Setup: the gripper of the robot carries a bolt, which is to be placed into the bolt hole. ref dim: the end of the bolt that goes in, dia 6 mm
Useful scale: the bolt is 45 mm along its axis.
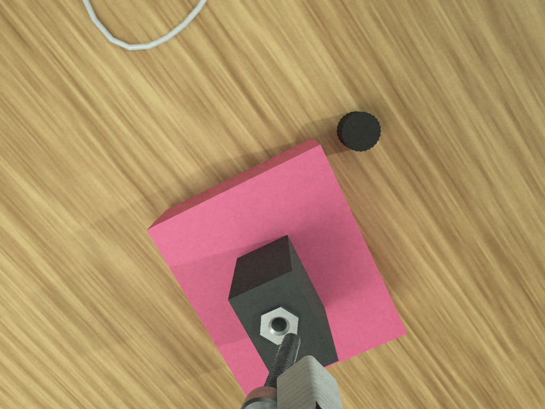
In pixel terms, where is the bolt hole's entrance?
(279, 326)
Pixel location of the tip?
(291, 341)
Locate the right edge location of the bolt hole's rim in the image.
(287, 325)
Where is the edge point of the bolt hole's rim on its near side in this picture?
(278, 319)
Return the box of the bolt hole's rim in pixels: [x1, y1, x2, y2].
[271, 319, 287, 333]
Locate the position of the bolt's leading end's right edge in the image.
(300, 341)
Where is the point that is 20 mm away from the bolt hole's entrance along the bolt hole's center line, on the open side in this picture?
(280, 357)
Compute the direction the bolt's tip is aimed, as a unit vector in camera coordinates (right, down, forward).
[0.19, -0.07, 0.98]
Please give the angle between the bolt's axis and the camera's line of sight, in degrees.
24°
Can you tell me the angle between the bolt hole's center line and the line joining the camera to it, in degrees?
31°
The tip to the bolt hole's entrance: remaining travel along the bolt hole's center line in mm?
26.0 mm
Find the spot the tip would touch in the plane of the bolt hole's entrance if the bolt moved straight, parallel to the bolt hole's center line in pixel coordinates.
(288, 302)
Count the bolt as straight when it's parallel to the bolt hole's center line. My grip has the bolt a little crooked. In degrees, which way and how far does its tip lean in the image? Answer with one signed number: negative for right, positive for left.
-10°
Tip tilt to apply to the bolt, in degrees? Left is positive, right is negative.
+10°
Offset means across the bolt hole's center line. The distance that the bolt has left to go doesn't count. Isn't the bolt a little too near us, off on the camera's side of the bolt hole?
Yes
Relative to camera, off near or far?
Near
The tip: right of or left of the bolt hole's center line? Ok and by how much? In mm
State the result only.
Right, 4.2 mm
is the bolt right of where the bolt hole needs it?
yes
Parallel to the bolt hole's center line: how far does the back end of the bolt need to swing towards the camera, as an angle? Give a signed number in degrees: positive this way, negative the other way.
-11
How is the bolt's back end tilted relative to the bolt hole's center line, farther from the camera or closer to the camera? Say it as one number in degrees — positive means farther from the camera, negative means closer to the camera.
-11
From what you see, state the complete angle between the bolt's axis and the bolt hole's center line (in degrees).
15°
